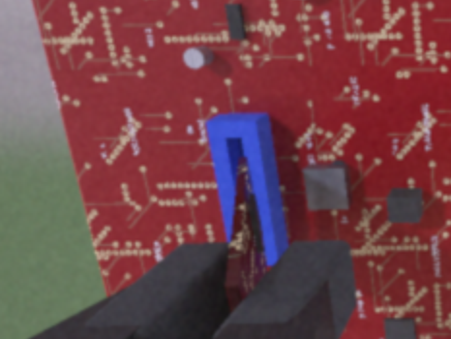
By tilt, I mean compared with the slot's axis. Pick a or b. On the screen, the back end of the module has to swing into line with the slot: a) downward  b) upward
b

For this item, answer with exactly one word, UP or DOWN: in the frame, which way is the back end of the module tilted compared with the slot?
DOWN

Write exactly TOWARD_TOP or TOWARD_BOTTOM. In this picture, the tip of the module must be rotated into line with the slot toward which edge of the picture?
TOWARD_BOTTOM

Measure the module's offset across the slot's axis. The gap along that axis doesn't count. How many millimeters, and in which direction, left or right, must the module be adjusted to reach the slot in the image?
3.5 mm, left

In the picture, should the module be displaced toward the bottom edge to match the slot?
No

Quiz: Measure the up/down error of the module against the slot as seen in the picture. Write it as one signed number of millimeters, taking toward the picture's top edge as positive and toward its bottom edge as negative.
-1.6 mm

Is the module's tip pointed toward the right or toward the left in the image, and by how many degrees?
Toward the left, 19°

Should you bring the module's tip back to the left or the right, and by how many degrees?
The right, 19°

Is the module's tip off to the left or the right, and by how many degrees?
The left, 19°
